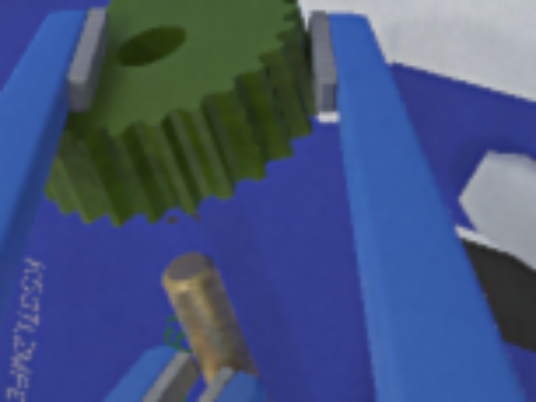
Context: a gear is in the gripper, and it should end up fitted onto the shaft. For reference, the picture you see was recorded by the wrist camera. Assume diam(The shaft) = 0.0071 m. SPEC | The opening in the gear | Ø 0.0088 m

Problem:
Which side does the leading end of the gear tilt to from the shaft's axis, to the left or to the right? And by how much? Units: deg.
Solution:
Right, 0.1°

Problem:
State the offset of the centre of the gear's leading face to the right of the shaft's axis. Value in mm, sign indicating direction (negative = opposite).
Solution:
6

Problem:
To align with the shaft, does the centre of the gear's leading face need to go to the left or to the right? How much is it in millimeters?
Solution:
Left, 6 mm
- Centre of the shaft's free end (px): (186, 266)
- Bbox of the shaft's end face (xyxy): [166, 252, 205, 281]
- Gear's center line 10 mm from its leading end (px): (156, 58)
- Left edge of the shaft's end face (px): (166, 275)
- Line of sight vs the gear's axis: 60.0°
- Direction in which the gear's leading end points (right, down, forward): [0.29, 0.86, 0.41]

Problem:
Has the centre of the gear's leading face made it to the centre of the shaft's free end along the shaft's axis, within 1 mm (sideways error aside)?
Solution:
No
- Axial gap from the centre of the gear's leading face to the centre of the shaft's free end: 19 mm
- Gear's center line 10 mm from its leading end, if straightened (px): (156, 58)
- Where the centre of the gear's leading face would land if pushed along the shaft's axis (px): (231, 247)
